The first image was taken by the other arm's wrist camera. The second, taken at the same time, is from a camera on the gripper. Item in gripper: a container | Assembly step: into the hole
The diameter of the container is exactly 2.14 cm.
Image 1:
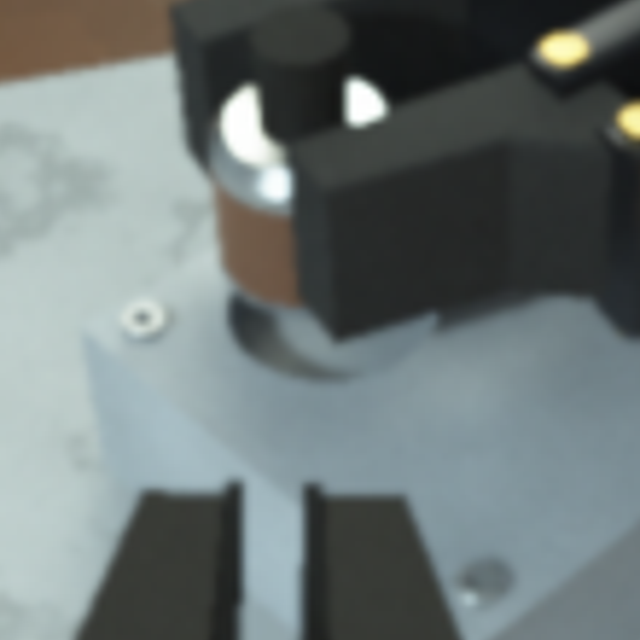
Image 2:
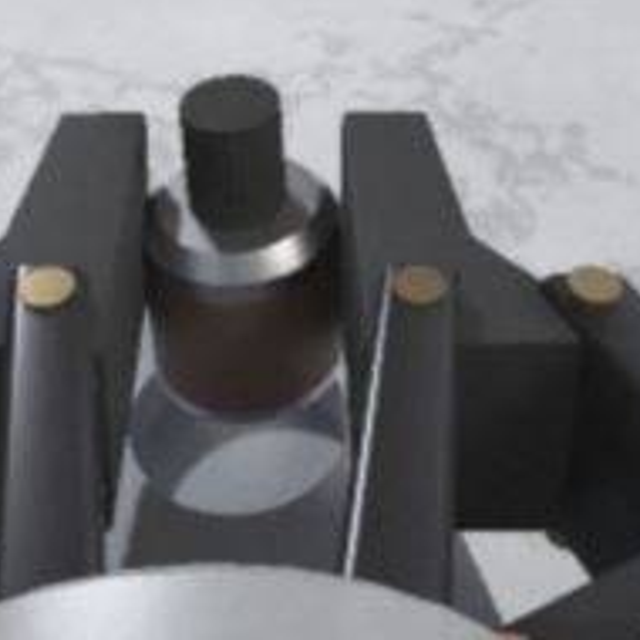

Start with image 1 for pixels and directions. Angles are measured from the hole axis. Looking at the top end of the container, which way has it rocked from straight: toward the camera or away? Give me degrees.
Toward the camera, 2°
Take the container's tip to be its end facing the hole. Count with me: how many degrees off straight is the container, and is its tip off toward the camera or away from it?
2 degrees, away from the camera.
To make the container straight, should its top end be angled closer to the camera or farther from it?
It should be angled farther from the camera.
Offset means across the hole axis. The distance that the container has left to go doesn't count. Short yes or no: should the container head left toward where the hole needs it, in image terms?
No
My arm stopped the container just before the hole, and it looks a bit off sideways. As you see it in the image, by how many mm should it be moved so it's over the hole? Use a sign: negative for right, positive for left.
-2 mm
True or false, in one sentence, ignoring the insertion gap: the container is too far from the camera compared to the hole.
True, it is too far from the camera.
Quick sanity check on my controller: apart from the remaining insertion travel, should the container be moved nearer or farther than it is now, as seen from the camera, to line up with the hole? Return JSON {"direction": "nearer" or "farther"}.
{"direction": "nearer"}
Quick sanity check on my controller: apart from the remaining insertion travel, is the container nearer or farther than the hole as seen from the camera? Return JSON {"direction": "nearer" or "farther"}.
{"direction": "farther"}
